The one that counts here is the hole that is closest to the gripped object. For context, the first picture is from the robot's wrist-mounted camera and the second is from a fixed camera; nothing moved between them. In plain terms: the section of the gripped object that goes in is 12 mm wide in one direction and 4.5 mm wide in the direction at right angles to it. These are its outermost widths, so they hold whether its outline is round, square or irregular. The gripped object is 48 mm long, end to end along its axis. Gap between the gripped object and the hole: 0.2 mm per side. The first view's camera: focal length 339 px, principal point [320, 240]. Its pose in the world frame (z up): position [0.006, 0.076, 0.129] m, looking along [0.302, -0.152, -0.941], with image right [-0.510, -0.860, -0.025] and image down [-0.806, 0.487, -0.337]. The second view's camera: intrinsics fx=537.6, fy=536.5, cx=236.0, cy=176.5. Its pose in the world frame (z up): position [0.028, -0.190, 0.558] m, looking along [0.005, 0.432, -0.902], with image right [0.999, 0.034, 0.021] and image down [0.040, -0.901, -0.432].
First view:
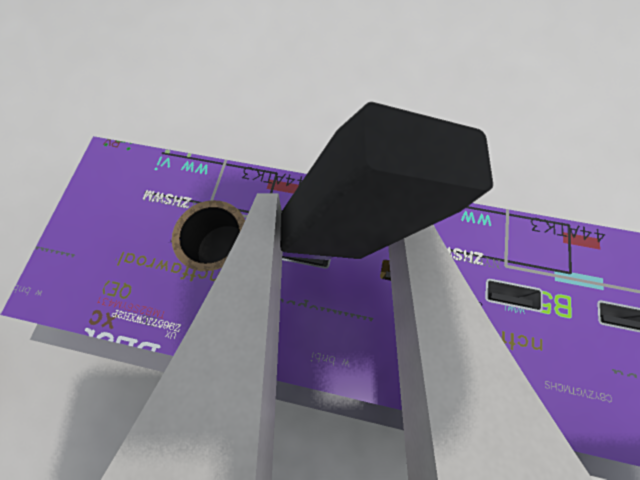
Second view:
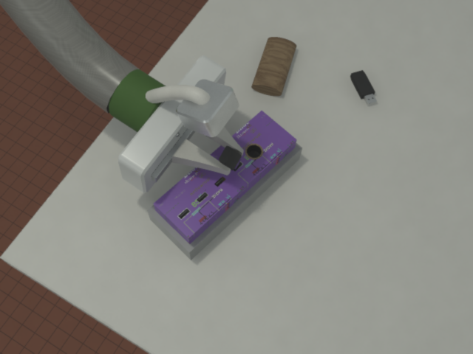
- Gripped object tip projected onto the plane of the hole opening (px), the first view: [306, 256]

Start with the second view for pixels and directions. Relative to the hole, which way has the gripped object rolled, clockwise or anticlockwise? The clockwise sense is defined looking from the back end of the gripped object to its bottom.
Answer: Anticlockwise

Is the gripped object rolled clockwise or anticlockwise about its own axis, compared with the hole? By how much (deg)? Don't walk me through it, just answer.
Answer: Anticlockwise, 12°
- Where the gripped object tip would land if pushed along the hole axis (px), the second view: [236, 166]
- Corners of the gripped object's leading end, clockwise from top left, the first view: [281, 237], [329, 242], [329, 260], [280, 256]
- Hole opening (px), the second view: [237, 166]
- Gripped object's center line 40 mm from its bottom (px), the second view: [227, 155]
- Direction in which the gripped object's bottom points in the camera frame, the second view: [0.22, 0.17, 0.96]
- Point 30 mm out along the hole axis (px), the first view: [293, 201]
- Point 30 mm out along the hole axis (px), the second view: [238, 153]
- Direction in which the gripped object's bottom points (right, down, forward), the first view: [-0.33, 0.26, 0.91]
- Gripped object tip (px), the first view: [305, 249]
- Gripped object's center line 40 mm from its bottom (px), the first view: [395, 176]

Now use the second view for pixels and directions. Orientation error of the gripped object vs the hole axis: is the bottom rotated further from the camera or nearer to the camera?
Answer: Further

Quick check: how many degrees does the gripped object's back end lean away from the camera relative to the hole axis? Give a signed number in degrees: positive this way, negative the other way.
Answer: -16
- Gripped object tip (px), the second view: [236, 163]
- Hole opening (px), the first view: [305, 253]

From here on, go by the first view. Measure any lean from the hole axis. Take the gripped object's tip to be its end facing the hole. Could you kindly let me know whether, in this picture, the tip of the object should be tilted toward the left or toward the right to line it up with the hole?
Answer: The tip should be tilted toward the right.
